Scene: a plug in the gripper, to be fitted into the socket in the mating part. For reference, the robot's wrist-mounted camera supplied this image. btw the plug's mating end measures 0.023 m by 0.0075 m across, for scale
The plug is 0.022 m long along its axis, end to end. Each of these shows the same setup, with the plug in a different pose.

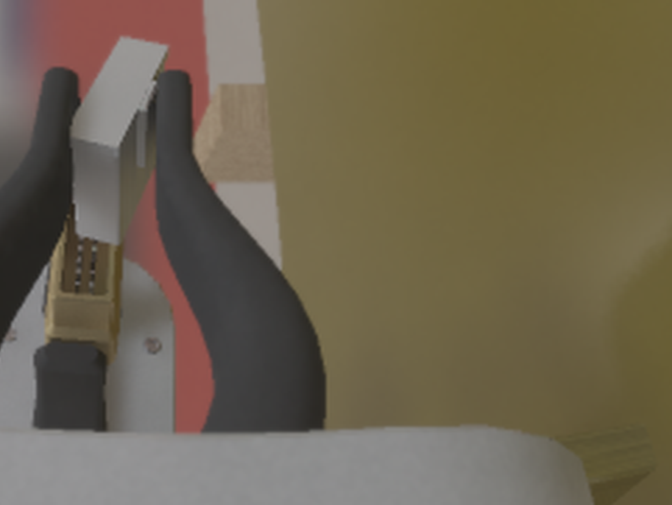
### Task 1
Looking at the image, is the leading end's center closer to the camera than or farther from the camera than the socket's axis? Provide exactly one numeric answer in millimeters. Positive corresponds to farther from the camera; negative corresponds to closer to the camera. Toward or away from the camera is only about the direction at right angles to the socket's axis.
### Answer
1

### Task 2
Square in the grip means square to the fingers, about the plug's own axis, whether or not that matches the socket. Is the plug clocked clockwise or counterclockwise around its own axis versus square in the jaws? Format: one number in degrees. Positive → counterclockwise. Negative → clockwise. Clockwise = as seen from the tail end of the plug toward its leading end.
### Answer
-16.5

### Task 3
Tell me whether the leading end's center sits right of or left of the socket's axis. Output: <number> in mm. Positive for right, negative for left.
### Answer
5

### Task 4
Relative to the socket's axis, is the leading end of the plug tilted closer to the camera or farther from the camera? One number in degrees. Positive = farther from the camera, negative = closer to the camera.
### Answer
-4.6

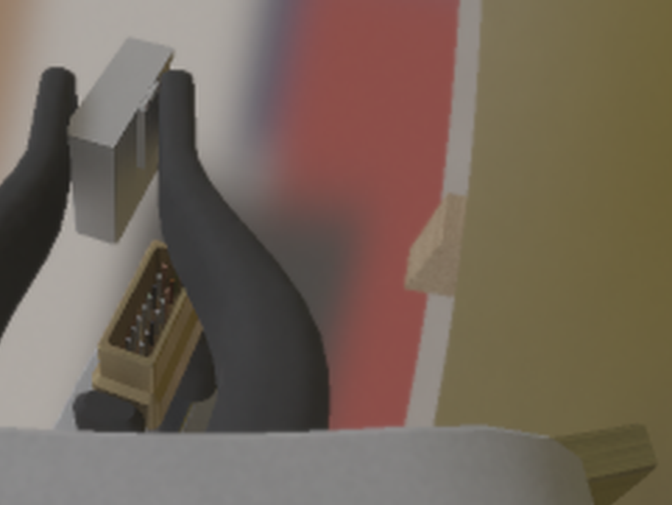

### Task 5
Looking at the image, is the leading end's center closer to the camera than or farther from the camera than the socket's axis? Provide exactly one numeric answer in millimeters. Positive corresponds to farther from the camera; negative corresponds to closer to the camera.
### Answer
9

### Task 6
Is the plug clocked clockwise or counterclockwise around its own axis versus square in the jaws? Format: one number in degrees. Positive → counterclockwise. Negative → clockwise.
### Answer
-20.2

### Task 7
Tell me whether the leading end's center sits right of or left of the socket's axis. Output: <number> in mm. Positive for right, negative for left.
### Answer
-5

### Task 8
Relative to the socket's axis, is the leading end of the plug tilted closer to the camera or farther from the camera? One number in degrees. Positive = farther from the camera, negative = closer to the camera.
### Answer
0.0

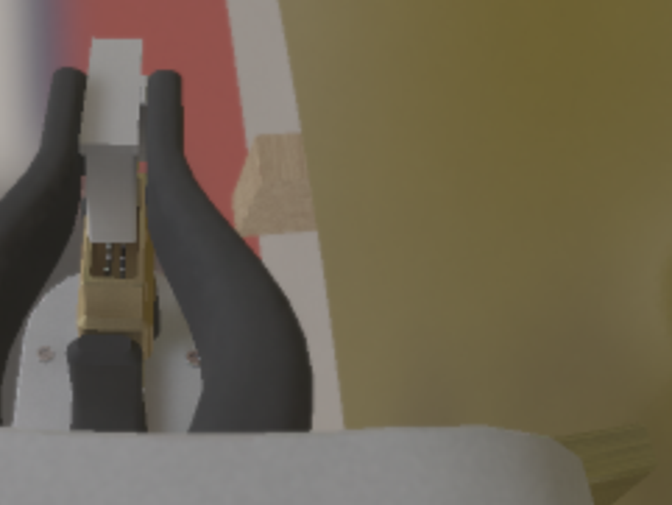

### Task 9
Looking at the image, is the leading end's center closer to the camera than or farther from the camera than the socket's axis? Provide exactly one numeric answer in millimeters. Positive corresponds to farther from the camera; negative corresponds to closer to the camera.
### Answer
0

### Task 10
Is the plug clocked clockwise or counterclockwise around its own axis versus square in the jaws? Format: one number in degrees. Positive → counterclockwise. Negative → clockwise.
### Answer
0.0

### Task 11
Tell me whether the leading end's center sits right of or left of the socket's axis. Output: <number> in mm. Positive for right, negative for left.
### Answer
0

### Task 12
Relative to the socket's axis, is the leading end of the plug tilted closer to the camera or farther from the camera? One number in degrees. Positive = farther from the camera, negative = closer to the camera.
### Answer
0.0

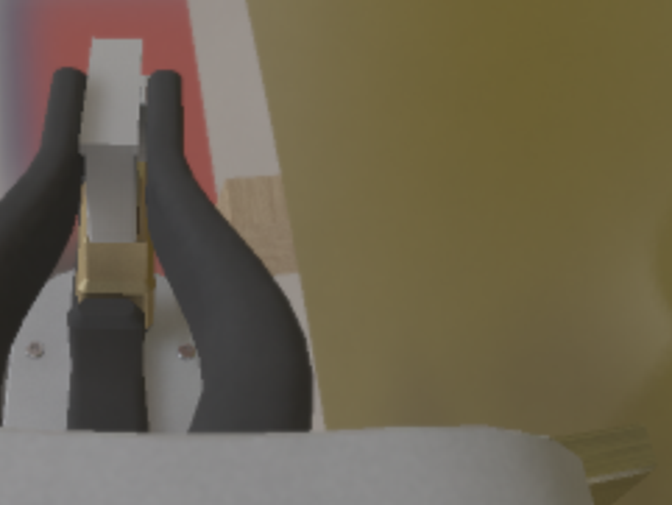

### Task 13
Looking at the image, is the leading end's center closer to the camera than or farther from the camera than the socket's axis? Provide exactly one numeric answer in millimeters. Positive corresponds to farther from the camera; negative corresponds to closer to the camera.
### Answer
-5

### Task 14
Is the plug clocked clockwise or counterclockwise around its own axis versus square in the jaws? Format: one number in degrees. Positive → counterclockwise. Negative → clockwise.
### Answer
0.0

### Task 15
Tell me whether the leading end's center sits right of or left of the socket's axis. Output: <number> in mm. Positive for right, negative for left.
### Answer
0

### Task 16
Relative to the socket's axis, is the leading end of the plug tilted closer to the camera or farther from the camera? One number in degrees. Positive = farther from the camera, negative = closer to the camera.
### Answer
3.7

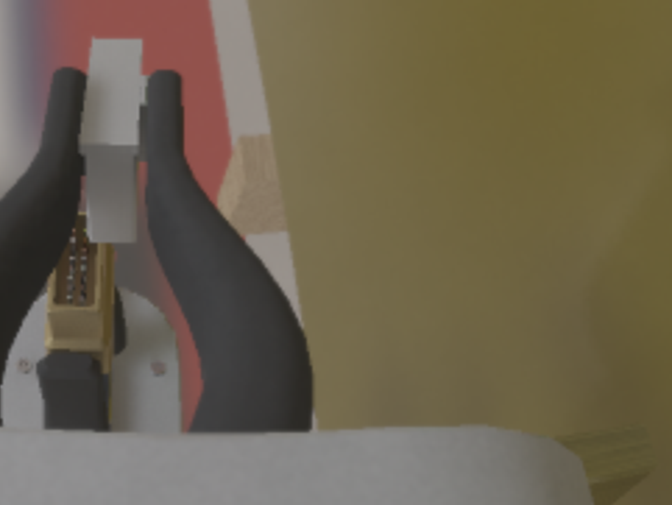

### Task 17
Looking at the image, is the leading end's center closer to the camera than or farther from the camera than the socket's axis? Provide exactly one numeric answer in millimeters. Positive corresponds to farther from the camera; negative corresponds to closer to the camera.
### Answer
-9

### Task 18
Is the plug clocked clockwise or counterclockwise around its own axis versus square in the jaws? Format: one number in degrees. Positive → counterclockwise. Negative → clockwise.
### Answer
0.0

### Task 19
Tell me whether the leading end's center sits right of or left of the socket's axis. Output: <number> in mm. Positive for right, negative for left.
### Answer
8

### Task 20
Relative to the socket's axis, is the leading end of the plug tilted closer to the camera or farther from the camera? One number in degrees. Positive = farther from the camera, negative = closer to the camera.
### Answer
0.0

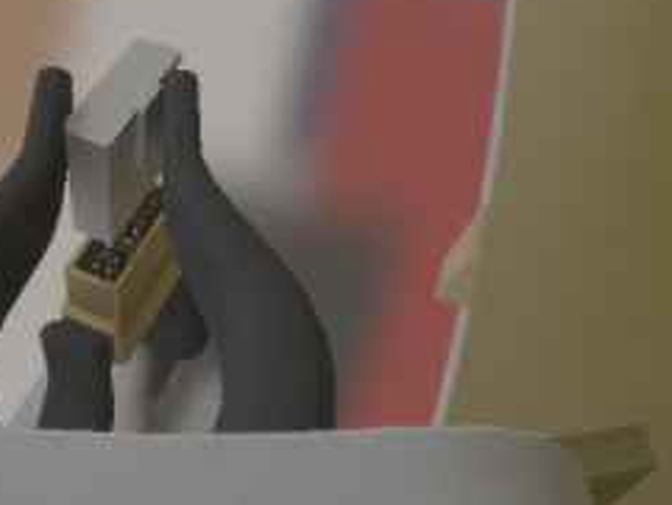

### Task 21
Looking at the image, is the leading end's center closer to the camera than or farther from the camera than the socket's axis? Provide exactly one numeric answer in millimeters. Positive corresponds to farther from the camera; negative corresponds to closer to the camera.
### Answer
0

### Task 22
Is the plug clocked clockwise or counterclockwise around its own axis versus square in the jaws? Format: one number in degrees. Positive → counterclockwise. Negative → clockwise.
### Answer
-25.3

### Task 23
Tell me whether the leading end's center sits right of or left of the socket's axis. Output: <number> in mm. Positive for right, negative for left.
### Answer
0

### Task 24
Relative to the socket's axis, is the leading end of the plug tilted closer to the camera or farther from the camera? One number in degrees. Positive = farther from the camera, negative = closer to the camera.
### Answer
0.0

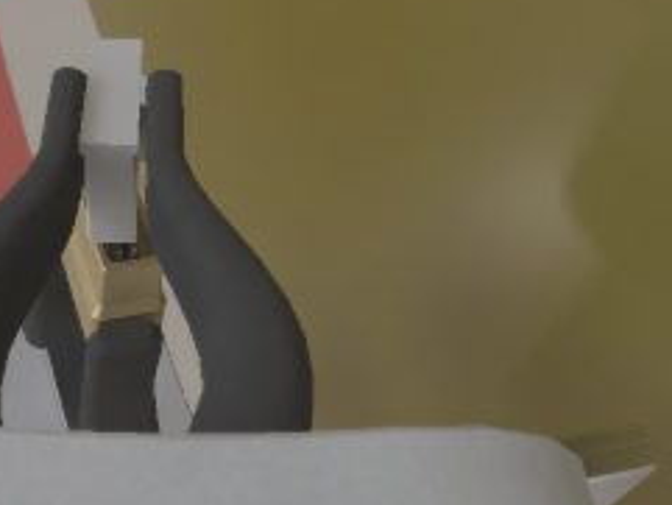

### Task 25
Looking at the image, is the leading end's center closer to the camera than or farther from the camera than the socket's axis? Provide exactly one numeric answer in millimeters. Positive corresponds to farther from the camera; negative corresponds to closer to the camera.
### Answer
0

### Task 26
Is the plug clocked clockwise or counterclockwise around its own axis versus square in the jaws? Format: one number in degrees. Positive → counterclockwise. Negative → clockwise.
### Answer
0.0

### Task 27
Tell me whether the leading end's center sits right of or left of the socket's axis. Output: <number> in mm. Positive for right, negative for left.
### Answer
0

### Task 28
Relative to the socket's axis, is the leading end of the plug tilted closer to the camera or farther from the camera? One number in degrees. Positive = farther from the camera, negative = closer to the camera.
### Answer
1.9

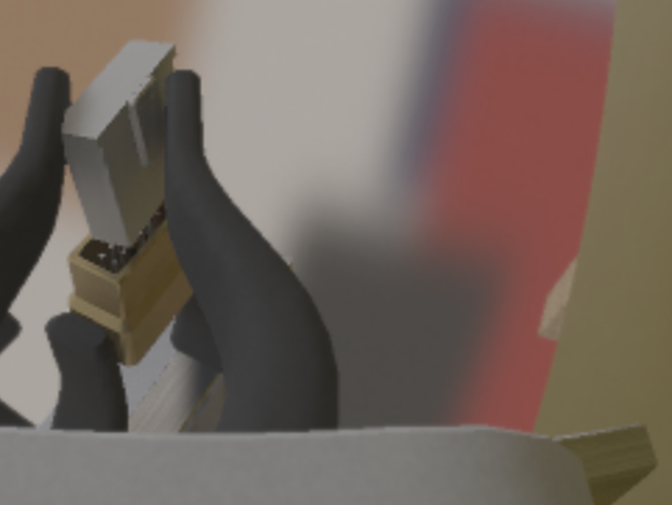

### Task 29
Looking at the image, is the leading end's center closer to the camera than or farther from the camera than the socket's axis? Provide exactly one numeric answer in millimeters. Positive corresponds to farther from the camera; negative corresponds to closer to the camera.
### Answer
2

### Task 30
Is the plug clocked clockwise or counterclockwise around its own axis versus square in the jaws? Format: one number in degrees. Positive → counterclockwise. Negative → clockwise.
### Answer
-26.7

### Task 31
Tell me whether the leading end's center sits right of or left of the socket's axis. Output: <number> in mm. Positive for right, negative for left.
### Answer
1

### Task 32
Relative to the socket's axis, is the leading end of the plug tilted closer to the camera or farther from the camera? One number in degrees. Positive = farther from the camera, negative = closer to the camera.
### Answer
-4.3
